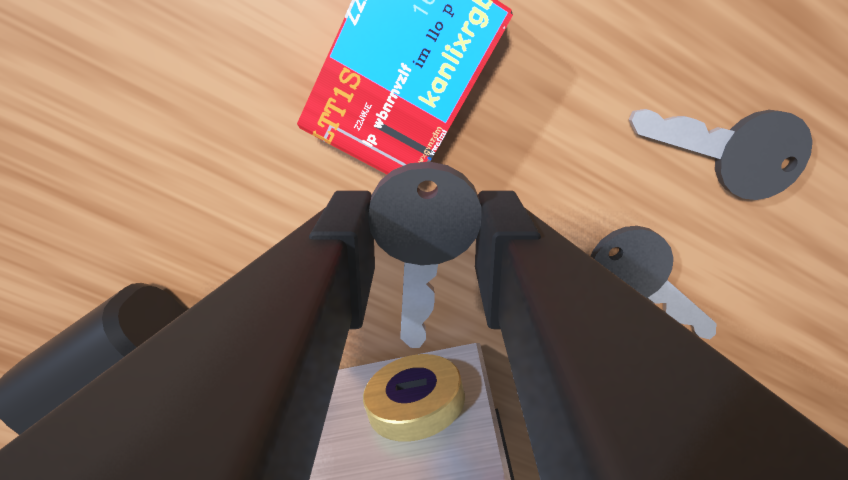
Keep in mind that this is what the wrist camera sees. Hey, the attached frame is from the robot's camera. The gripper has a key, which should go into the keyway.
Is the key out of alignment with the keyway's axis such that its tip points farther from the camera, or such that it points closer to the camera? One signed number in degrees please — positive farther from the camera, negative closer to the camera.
15
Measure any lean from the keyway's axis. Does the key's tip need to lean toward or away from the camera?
It needs to lean toward the camera.
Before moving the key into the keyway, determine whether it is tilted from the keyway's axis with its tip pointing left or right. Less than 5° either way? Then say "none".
left
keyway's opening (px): [411, 384]
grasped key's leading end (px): [415, 345]
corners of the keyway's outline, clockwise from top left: [395, 384], [426, 378], [426, 384], [395, 390]
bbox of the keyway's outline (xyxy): [395, 378, 426, 390]
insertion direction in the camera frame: [0.21, 0.90, 0.39]
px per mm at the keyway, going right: 4.0
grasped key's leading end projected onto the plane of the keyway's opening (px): [424, 381]
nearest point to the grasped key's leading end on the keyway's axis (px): [400, 348]
